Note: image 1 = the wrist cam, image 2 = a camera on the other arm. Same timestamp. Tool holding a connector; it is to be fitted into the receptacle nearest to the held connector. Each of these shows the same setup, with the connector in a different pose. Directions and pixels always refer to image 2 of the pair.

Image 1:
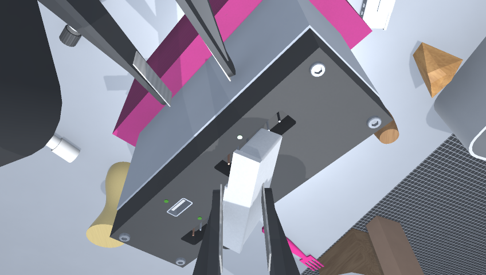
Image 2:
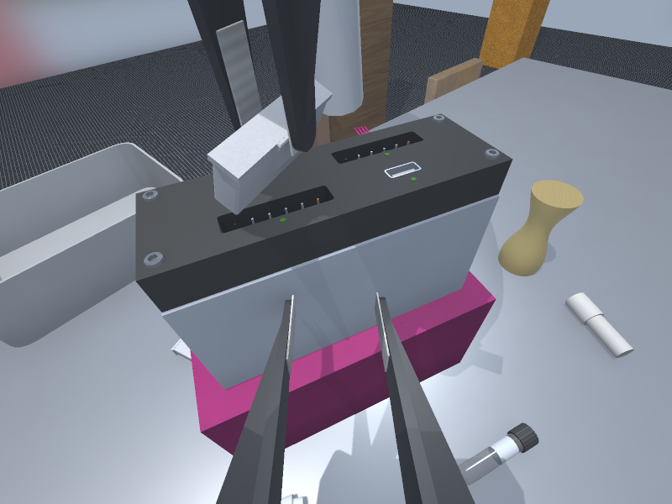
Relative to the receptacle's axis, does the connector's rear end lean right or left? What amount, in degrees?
14.1° right

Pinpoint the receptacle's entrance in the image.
(276, 207)

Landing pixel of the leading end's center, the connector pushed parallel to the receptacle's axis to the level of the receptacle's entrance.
(275, 201)

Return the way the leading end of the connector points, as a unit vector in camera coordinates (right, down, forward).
[-0.31, 0.33, 0.89]

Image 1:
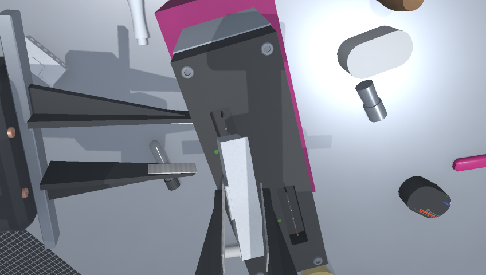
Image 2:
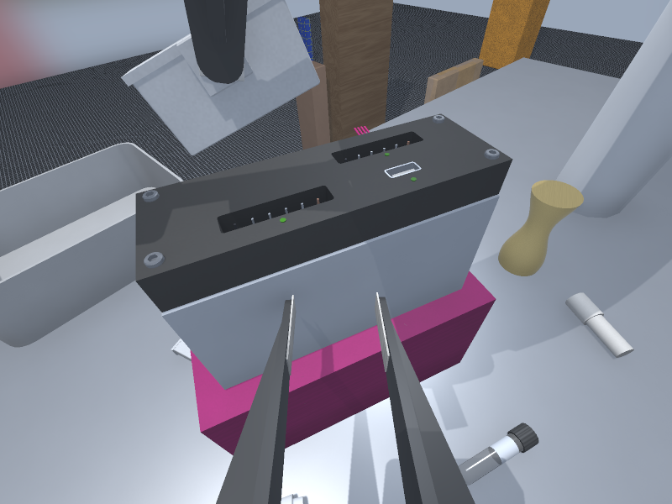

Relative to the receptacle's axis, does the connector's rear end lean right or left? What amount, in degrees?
19.3° left

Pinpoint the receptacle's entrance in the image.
(276, 207)

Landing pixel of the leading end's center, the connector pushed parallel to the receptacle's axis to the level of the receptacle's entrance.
(276, 207)

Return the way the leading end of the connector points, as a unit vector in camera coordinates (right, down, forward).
[0.39, 0.64, 0.66]

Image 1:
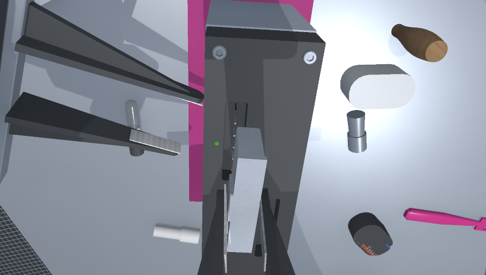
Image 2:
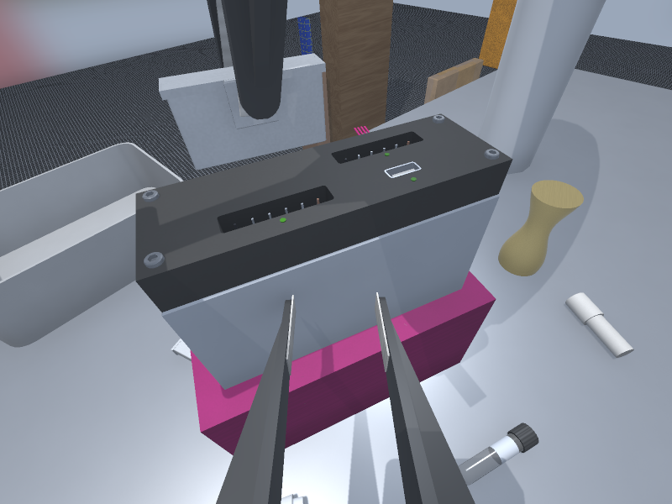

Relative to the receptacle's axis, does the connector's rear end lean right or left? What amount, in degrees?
0.6° right

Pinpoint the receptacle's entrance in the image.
(276, 207)

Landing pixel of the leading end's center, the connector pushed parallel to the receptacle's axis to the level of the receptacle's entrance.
(274, 203)

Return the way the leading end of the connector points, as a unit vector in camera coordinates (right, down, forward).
[0.03, 0.67, 0.74]

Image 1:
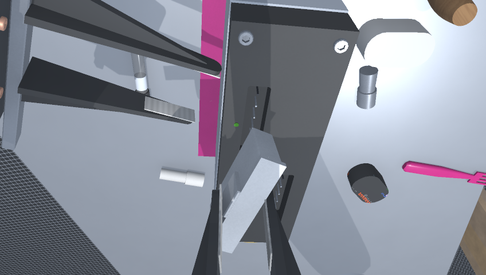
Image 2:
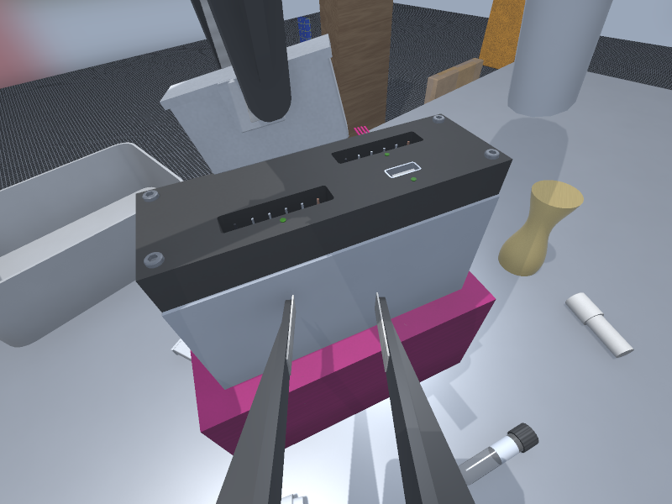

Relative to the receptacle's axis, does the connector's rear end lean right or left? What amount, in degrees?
12.4° left

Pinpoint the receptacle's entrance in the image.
(276, 207)

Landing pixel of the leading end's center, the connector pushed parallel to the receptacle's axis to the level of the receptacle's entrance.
(292, 215)

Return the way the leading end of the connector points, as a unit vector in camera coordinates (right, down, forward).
[0.26, 0.62, 0.74]

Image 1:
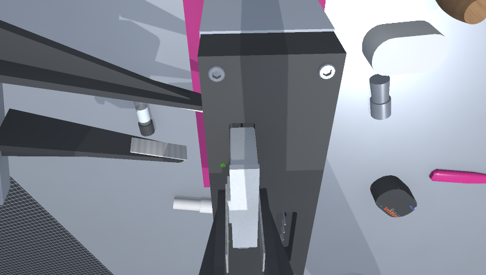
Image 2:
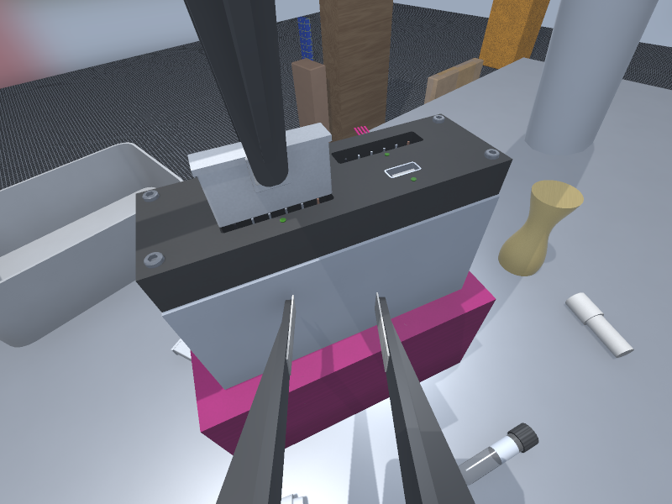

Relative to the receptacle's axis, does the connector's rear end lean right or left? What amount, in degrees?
0.0°

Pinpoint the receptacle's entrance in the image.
(276, 207)

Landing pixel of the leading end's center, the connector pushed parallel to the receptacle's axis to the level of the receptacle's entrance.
(276, 207)

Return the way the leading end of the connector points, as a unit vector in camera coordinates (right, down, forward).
[0.05, 0.68, 0.74]
